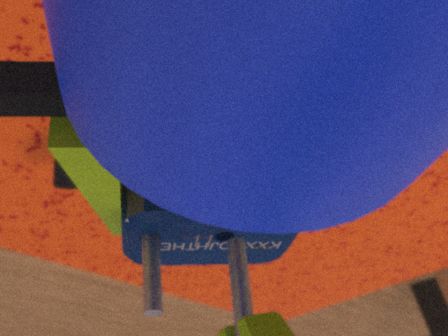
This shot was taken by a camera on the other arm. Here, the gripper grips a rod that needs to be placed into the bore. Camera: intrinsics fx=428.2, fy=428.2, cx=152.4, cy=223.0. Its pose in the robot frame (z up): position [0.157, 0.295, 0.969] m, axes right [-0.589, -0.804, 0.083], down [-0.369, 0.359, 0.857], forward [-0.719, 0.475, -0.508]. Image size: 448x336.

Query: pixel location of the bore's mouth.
(224, 236)
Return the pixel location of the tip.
(235, 241)
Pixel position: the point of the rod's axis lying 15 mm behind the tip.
(242, 302)
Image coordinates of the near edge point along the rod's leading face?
(235, 237)
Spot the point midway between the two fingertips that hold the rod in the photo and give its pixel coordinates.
(247, 320)
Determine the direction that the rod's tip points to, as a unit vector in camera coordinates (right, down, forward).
[0.00, -0.87, 0.49]
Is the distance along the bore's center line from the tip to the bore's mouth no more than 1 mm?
no
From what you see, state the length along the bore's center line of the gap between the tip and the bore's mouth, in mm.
3 mm
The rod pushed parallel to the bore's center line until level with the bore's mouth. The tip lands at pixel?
(233, 230)
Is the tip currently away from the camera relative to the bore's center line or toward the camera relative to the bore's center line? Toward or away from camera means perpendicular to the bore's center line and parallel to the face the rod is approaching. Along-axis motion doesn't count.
toward
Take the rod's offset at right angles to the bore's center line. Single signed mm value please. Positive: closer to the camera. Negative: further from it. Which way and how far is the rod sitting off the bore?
3
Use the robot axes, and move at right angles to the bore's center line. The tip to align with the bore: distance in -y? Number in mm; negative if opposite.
-3
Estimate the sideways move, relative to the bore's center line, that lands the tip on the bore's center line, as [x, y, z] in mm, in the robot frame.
[-1.4, 3.3, -0.1]
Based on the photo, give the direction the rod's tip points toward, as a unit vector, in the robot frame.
[-0.03, -0.08, -1.00]
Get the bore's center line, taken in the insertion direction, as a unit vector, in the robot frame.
[-0.03, -0.04, -1.00]
